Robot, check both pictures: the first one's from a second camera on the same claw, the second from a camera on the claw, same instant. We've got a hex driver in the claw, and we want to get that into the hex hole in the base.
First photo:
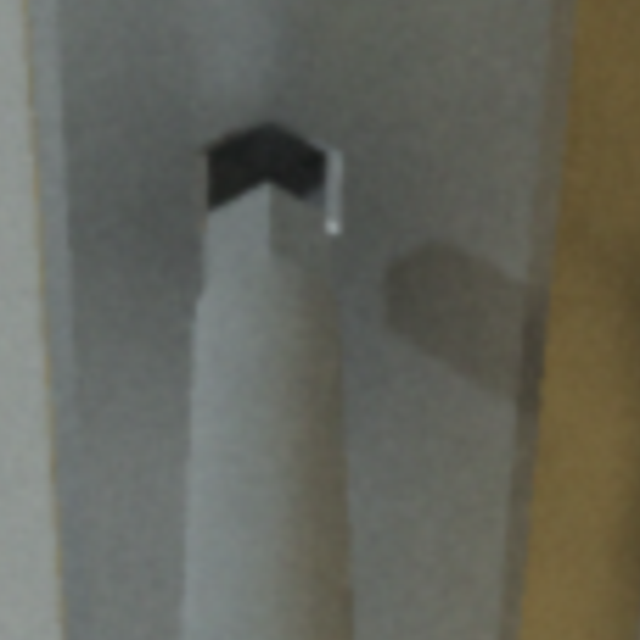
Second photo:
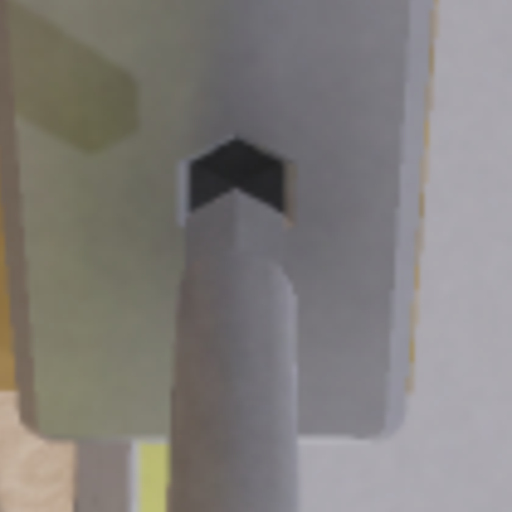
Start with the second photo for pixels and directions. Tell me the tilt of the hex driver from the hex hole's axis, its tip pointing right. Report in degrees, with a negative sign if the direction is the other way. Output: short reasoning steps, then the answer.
Tip at (235, 236)
30 mm back along its center line: (233, 451)
If it were straight, that would be at (234, 451)
The difference has a component of 0.7 px left
At about 14.77 px/mm, that's 0.7 / 14.77 = 0.0 mm
Its rear end leans asin(0.0 / 30) = 0° that way
=> 0
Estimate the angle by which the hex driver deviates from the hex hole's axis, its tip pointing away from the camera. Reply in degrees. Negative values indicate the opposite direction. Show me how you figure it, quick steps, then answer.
Tip at (235, 236)
30 mm back along its center line: (233, 451)
If it were straight, that would be at (234, 451)
The difference has a component of 0.3 px away from the camera
At about 12.24 px/mm, that's 0.3 / 12.24 = 0.0 mm
Its rear end leans asin(0.0 / 30) = 0° that way
=> 0
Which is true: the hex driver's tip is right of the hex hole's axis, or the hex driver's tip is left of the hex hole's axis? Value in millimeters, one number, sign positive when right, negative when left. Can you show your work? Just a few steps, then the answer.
Tip at (235, 236), hex hole at (236, 194)
Gap along the axis ≈ 7.0 mm
Pushed straight in, it lands at (236, 194)
Its miss has a component of 0.5 px left
Scale that way ≈ 12.37 px/mm
Offset = 0.5 / 12.37 = 0.0 mm
=> 0.0
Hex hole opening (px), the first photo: (267, 191)
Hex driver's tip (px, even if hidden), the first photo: (267, 242)
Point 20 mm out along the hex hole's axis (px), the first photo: (267, 349)
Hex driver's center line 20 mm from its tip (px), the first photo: (268, 411)
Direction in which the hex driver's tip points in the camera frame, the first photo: [-0.01, -0.67, 0.74]
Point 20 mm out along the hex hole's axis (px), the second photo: (235, 321)
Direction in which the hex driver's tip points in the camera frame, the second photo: [-0.01, -0.67, 0.74]
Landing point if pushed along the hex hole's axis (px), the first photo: (268, 190)
